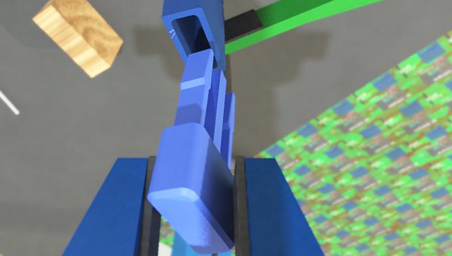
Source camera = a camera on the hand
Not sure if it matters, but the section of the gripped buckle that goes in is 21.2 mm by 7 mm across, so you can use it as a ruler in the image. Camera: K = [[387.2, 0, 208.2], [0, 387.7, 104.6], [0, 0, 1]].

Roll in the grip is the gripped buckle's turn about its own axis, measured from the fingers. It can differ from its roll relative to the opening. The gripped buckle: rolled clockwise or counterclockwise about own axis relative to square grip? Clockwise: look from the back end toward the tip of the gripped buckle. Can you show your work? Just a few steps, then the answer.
Across its tip, its midline runs from (201, 79) to (223, 74)
Square in the fingers, that would run from (200, 76) to (224, 77)
So it's rolled about 23° counterclockwise
Final answer: counterclockwise

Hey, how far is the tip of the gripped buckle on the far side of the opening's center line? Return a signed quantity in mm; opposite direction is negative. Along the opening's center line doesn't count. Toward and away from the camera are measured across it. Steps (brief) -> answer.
Tip at (212, 76), opening at (195, 45)
Gap along the axis ≈ 8.4 mm
Pushed straight in, it lands at (212, 56)
Its miss has a component of 10.4 px away from the camera
Scale that way ≈ 2.41 px/mm
Offset = 10.4 / 2.41 = 4.3 mm
Final answer: 4.3

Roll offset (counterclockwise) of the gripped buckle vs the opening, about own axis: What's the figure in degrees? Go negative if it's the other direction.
6

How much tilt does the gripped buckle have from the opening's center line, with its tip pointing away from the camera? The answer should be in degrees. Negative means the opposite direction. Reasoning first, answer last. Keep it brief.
Tip at (212, 76)
30 mm back along its center line: (201, 159)
If it were straight, that would be at (213, 169)
The difference has a component of 8.3 px toward the camera
At about 2.05 px/mm, that's 8.3 / 2.05 = 4.0 mm
Its back end leans asin(4.0 / 30) = 8° that way, so its tip points away from the camera
Final answer: 8

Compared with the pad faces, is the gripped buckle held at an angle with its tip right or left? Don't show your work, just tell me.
right

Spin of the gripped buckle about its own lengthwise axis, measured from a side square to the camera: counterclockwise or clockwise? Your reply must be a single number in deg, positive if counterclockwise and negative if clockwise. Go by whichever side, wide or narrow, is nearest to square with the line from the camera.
28

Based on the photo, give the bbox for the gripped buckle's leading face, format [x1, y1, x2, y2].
[187, 48, 235, 102]
